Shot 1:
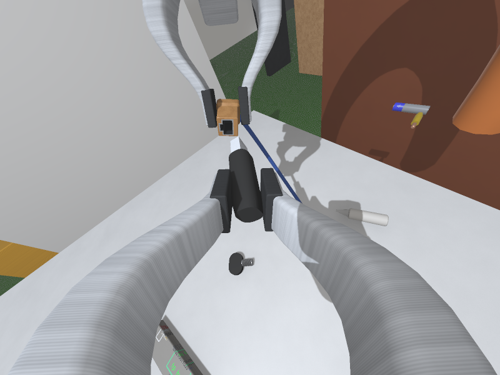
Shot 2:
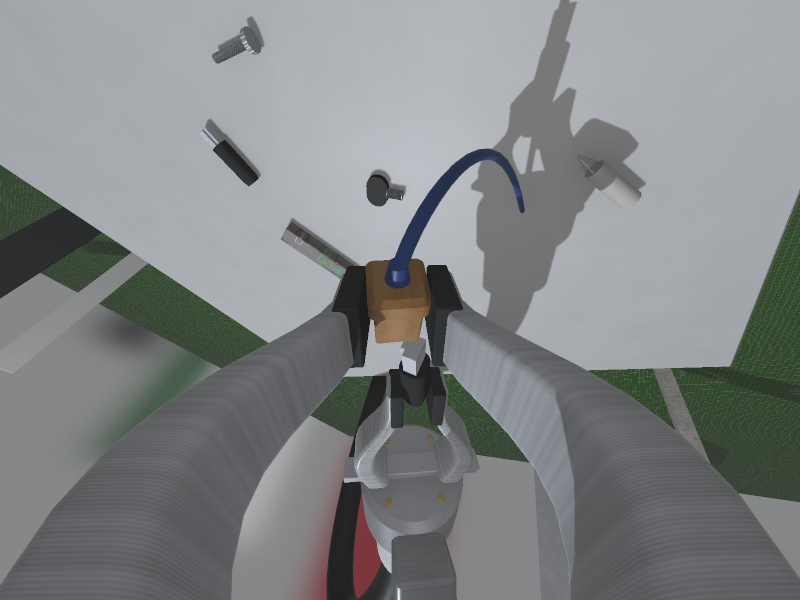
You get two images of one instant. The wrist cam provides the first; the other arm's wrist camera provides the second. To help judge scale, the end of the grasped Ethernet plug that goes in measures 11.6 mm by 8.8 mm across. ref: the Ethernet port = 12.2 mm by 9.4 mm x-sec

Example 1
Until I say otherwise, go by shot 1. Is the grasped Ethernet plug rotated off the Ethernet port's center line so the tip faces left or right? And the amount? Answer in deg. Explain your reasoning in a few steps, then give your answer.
Tip at (238, 144)
50 mm back along its center line: (247, 204)
If it were straight, that would be at (238, 208)
The difference has a component of 8.2 px right
At about 1.95 px/mm, that's 8.2 / 1.95 = 4.2 mm
Its back end leans asin(4.2 / 50) = 5° that way, so its tip points left
=> left, 5°

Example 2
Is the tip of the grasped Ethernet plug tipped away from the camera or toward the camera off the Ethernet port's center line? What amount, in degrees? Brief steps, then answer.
If it were straight, the grasped Ethernet plug would be seen about 40° from end-on
It's seen about 36° from end-on
Its back end leans 40 - 36 = 4° toward the camera, so its tip points away from the camera
=> away, 4°

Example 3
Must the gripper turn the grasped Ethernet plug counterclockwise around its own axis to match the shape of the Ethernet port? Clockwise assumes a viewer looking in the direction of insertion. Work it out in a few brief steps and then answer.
Across its tip, its midline runs from (233, 147) to (244, 141)
Matched to the Ethernet port, that would run from (232, 144) to (245, 144)
So it's rolled about 32° counterclockwise
=> no

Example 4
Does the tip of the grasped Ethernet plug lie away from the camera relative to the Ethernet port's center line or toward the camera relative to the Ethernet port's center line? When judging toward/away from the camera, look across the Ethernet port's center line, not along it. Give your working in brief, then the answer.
Shot 1: tip at (238, 144), Ethernet port at (227, 127)
Shot 2: tip at (414, 347), Ethernet port at (395, 322)
Let g be the gap along the axis, d the offset away from shot 1's camera, and s the offset to the right in shot 1
s ≈ 8.5 mm
In shot 1 it looks 10.1 mm out along the axis: 0.58 g + 0.81 d - 0.04 s = 10.1
In shot 2 it looks 10.2 mm out along the axis: 0.52 g - 0.84 d - 0.17 s = 10.2
Solving: g = 20.0 mm, d = -1.5 mm
=> toward

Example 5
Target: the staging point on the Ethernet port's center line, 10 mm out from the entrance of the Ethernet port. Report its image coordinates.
(227, 135)

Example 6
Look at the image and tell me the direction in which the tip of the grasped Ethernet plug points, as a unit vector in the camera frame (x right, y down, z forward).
[-0.13, -0.77, 0.63]

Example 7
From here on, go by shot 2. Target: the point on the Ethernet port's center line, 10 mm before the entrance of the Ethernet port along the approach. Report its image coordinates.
(394, 335)

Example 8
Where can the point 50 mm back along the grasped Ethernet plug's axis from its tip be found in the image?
(415, 390)

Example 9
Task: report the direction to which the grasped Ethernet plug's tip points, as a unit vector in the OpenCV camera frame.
[-0.06, -0.64, -0.76]

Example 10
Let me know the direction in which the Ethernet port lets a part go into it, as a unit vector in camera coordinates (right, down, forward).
[0.04, -0.59, -0.81]

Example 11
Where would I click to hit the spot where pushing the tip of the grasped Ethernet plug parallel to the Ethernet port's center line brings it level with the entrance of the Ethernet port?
(418, 323)

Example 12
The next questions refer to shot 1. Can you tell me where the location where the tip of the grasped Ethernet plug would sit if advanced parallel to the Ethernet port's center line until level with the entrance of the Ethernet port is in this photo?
(238, 126)

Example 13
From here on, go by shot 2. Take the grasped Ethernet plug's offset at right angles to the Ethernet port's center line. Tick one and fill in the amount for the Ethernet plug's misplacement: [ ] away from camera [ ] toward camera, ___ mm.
Away from camera, 1.0 mm

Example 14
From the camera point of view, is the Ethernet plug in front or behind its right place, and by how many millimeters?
Behind, 1.0 mm
